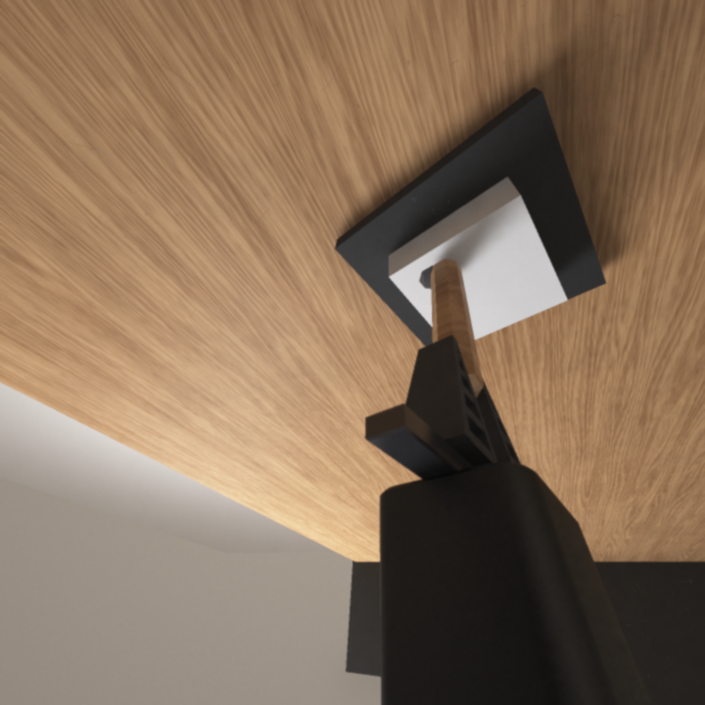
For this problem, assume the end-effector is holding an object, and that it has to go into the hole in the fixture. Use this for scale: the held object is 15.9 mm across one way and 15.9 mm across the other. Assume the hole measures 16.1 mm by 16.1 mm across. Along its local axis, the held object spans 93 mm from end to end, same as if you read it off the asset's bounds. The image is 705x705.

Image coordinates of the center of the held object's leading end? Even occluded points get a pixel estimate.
[445, 272]
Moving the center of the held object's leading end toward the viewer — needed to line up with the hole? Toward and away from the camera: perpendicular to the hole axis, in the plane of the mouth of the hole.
no
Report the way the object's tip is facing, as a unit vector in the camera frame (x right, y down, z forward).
[0.17, -0.63, 0.76]
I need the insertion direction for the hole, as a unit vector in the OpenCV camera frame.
[0.07, -0.73, 0.68]
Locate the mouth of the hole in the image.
[434, 277]
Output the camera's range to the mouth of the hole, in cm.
20.1 cm
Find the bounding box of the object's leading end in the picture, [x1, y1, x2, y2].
[431, 258, 460, 284]
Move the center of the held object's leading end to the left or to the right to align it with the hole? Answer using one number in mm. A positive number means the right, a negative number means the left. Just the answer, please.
-7.1
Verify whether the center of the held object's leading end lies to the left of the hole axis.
no
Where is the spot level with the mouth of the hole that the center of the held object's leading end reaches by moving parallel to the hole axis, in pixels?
[445, 270]
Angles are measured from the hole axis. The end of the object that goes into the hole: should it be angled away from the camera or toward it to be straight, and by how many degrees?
Toward the camera, 9°
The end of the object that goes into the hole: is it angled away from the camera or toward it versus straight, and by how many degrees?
Away from the camera, 9°
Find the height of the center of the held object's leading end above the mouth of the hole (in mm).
1.4 mm
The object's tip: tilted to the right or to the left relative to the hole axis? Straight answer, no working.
right
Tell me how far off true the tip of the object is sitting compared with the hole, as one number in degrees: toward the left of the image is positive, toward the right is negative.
-3°
